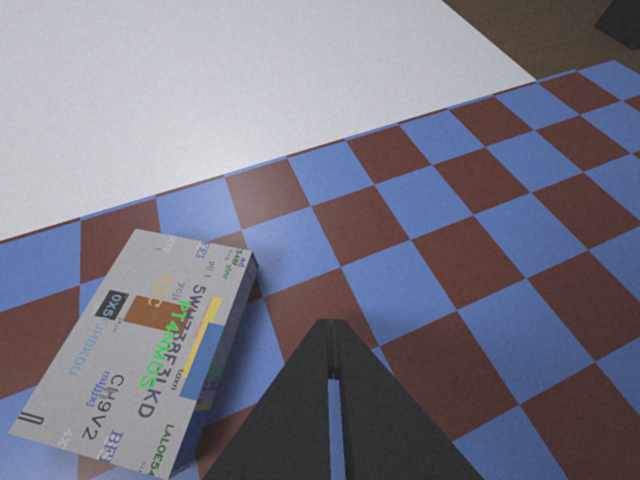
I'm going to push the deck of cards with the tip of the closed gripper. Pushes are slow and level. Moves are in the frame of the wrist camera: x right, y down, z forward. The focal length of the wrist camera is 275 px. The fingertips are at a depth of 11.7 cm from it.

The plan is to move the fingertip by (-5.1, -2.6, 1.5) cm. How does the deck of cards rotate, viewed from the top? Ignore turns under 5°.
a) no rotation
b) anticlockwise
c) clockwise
b

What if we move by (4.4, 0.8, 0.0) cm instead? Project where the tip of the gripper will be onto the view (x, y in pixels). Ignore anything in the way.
(433, 342)

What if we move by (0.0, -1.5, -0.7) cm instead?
(331, 291)
